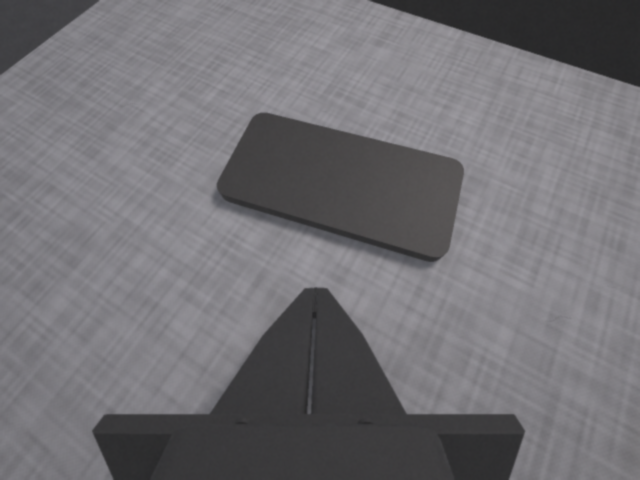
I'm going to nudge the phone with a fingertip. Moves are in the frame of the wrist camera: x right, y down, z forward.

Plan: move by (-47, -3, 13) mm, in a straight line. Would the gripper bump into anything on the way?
Yes.

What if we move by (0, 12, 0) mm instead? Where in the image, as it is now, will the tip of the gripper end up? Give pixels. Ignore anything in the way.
(316, 310)

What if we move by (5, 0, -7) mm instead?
(324, 292)

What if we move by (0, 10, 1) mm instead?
(316, 306)
